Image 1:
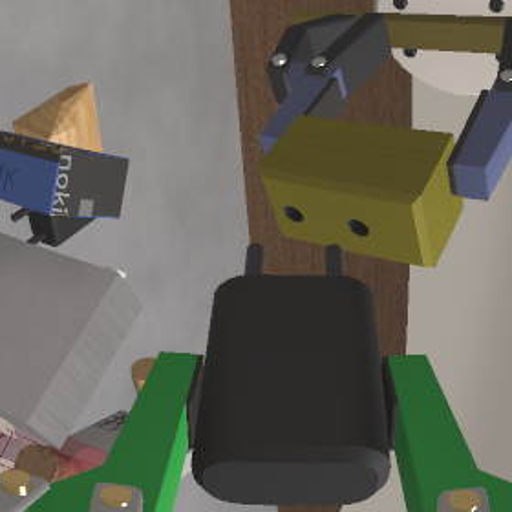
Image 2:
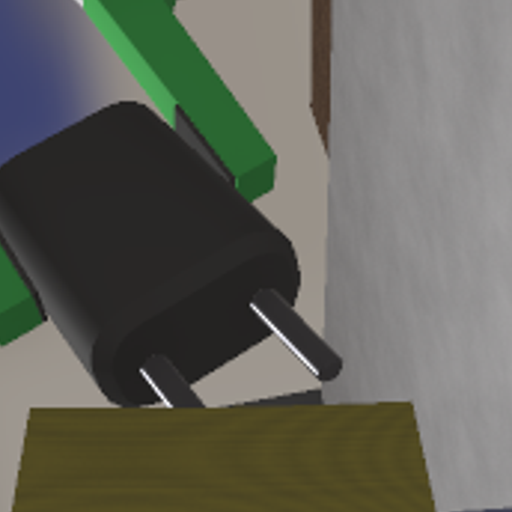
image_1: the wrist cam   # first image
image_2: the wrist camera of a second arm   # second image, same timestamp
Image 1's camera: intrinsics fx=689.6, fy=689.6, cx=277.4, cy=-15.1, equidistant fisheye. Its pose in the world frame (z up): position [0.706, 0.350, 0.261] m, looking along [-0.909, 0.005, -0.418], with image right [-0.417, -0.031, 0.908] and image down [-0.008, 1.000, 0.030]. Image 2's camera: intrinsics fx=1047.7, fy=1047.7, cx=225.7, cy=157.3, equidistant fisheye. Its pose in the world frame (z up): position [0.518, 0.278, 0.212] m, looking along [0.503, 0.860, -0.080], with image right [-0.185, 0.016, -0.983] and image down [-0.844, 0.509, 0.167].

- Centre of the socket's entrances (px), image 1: (325, 221)
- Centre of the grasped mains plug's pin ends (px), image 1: (294, 248)
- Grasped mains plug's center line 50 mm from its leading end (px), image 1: (291, 418)
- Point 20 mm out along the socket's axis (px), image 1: (286, 278)
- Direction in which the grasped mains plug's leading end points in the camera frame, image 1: [0.03, -0.36, 0.93]
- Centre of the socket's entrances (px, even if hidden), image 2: (260, 472)
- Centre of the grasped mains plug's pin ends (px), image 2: (276, 408)
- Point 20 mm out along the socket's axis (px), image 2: (254, 369)
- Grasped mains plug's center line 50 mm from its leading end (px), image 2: (111, 218)
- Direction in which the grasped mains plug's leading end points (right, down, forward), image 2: [0.52, 0.48, -0.71]
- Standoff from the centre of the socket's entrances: 11.3 mm
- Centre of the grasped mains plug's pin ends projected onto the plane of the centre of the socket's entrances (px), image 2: (280, 469)
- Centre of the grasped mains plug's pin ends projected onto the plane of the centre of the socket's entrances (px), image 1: (315, 217)
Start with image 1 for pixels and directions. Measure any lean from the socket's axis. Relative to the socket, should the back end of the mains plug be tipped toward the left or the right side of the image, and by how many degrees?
Toward the left side, 22 degrees
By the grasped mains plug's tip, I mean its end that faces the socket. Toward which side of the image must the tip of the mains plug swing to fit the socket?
Right
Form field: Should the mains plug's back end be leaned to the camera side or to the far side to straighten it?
The back end should be leaned 21° to the far side.
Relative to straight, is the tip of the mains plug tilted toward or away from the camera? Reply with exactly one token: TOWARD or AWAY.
AWAY
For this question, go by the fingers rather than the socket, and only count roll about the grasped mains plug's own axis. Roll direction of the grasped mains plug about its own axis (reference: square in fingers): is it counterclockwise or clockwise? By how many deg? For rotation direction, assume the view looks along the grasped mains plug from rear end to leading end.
0 degrees
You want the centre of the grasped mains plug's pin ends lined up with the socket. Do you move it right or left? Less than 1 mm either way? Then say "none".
Right
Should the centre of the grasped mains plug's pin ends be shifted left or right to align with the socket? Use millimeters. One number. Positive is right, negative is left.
2.4
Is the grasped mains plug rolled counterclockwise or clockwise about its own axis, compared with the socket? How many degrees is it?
Clockwise, 14 degrees
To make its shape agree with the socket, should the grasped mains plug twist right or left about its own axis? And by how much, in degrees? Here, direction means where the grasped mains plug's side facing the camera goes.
Left, 14 degrees
